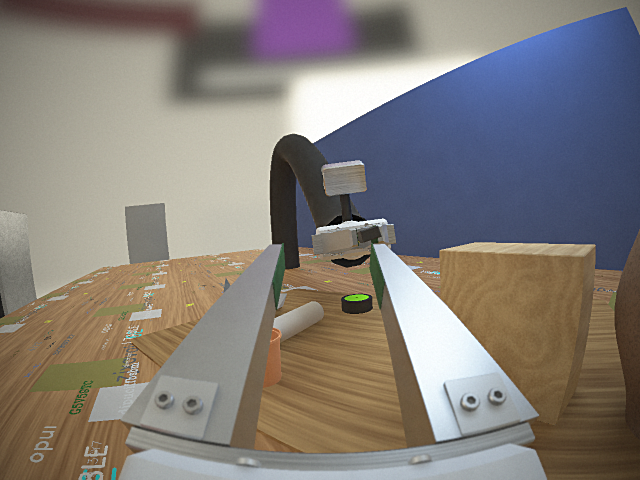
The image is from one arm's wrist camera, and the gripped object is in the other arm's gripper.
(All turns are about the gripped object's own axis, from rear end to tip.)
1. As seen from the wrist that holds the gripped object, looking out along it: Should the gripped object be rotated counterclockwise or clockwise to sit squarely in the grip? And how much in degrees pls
counterclockwise, 10 deg
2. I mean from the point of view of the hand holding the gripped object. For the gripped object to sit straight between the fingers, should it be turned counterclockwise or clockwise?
counterclockwise
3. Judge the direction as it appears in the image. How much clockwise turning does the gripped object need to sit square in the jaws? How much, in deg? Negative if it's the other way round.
10
